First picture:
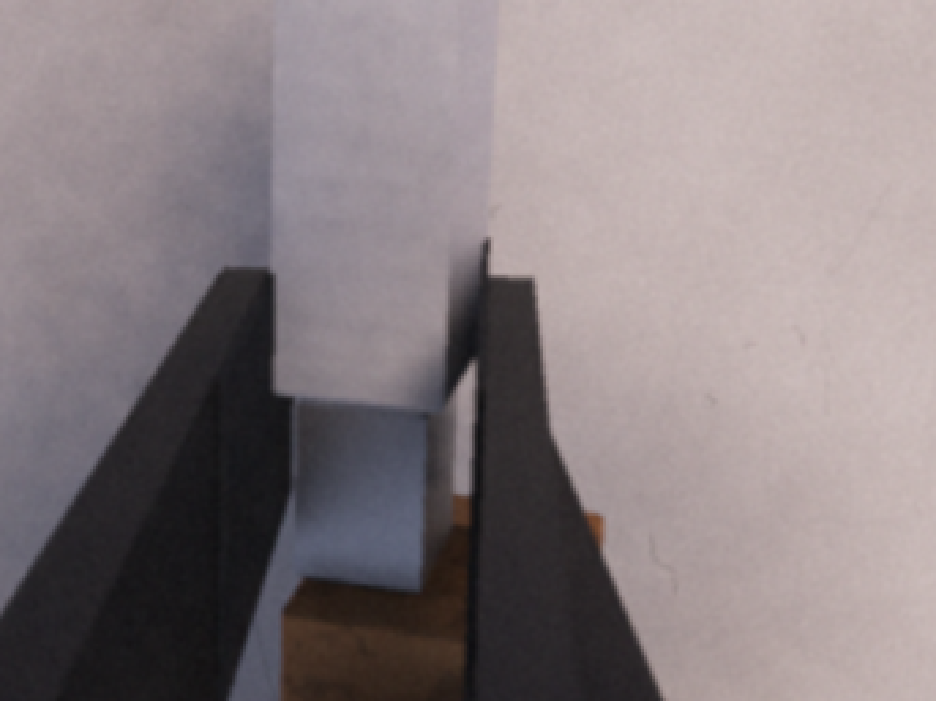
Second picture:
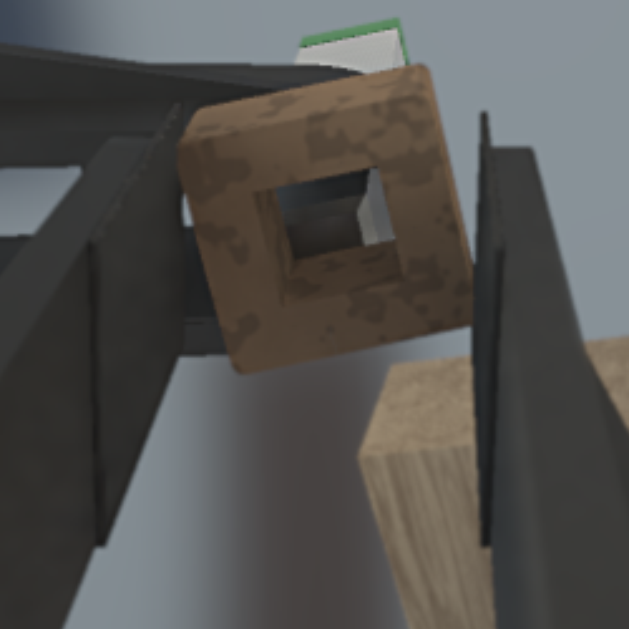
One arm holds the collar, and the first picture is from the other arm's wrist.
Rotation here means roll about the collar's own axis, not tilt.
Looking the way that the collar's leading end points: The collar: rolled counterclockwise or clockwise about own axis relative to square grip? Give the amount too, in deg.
14° counterclockwise
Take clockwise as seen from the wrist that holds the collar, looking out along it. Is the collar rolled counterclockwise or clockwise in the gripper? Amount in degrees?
14° counterclockwise
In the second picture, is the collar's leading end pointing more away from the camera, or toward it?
away
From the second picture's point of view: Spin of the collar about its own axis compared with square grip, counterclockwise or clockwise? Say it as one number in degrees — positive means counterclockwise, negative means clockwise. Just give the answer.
14
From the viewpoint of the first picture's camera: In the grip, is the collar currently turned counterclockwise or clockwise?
clockwise
